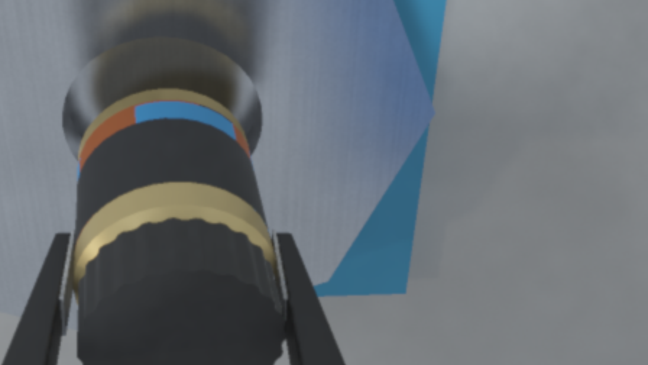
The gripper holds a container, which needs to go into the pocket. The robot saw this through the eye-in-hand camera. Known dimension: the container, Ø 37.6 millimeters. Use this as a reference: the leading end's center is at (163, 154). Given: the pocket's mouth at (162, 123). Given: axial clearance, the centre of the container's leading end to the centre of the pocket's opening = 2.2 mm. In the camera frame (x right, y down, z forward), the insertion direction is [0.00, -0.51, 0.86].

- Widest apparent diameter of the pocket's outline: 200 px
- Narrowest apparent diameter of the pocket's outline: 162 px
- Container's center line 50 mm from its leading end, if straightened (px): (160, 337)
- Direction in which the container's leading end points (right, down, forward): [-0.07, -0.51, 0.86]
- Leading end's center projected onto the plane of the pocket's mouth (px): (163, 148)

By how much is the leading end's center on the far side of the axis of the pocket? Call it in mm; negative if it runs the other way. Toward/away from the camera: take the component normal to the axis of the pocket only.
7

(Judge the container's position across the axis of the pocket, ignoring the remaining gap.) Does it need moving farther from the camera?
No.
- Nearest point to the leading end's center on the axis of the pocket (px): (162, 129)

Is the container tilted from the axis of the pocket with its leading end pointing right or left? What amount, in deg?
Left, 4°

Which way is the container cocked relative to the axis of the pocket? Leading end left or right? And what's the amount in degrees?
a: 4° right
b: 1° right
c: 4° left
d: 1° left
c
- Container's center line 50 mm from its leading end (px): (181, 336)
